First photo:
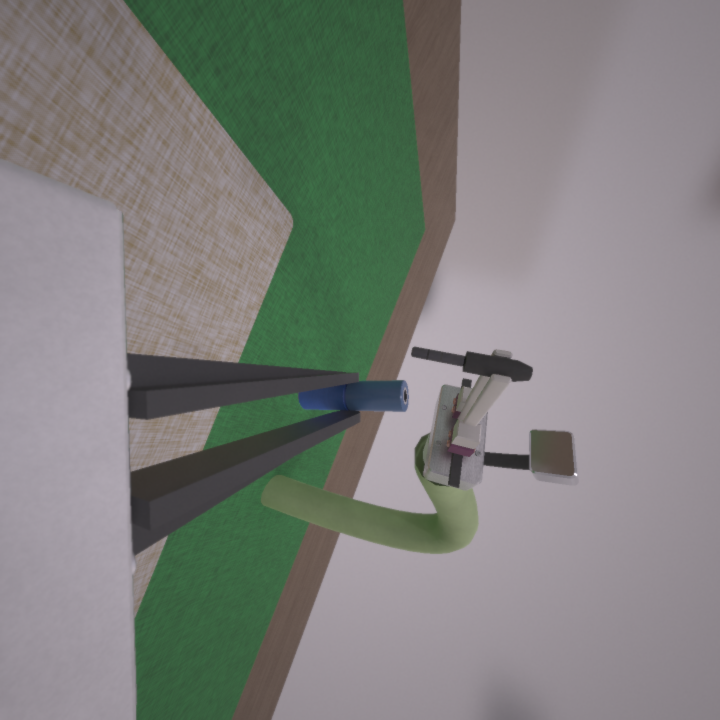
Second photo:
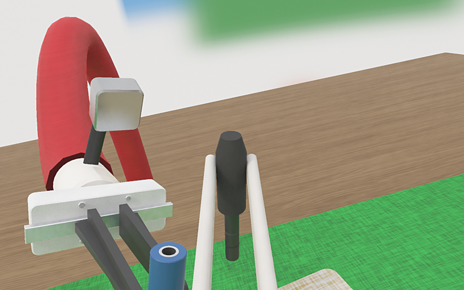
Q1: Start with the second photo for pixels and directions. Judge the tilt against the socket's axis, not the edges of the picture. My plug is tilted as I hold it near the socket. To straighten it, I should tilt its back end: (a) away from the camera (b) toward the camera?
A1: a

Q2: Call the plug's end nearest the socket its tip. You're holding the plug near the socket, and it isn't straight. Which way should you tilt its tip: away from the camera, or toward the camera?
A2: toward

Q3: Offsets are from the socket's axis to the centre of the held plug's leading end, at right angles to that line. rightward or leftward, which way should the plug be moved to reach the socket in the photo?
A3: leftward

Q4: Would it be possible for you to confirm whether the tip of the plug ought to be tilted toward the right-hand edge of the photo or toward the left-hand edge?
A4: It ought to be tilted toward the left-hand edge.

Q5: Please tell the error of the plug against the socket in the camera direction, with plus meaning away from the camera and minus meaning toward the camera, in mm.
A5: -2.0 mm
